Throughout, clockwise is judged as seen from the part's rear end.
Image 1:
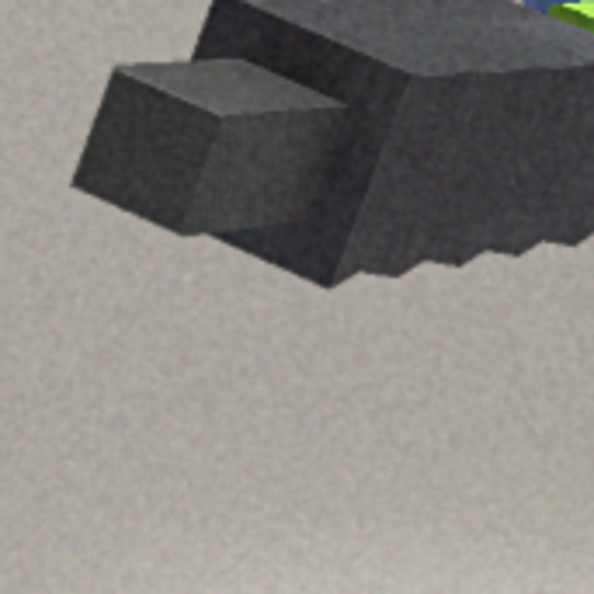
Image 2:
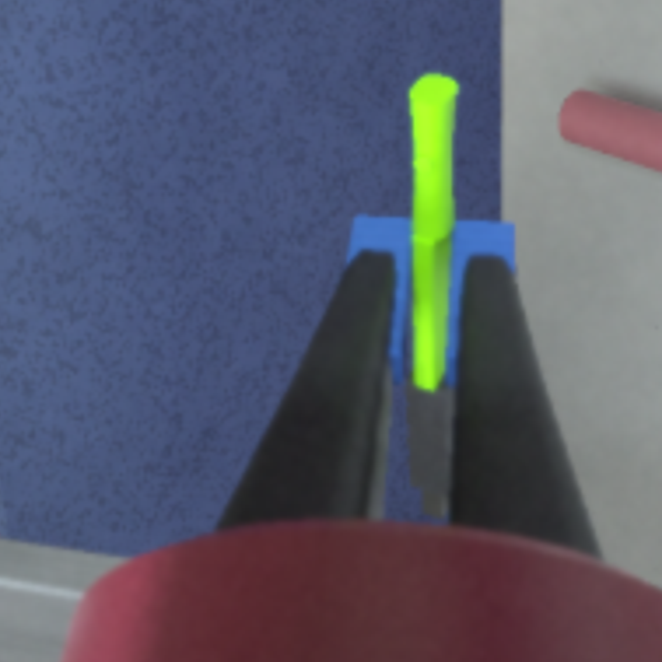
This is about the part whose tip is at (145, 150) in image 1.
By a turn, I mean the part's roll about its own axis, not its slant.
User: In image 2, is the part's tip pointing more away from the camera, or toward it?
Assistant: Away
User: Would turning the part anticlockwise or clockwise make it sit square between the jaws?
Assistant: Anticlockwise
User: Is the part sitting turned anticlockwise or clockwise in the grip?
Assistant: Clockwise
